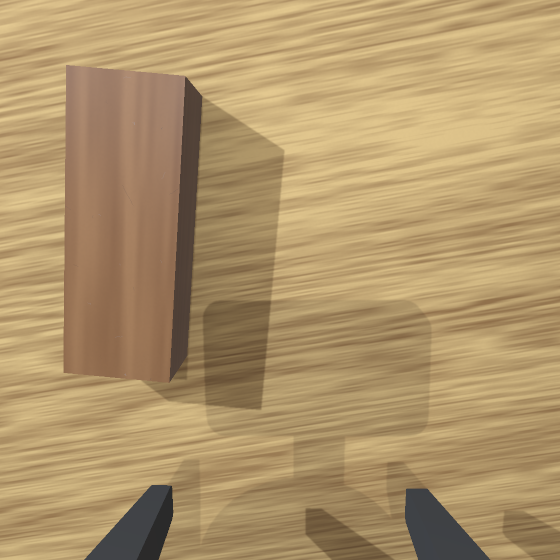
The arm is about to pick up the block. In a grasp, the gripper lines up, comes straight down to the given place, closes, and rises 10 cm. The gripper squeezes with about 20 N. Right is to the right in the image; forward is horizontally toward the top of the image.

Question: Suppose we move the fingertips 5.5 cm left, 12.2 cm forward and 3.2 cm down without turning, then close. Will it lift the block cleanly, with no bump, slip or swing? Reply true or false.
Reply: true

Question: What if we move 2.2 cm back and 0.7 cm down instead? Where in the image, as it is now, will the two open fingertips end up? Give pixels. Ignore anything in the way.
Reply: (181, 548) and (396, 551)

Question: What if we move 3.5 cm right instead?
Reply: (291, 501) and (526, 504)

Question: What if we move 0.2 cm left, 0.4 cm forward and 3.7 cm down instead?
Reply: (191, 425) and (374, 427)
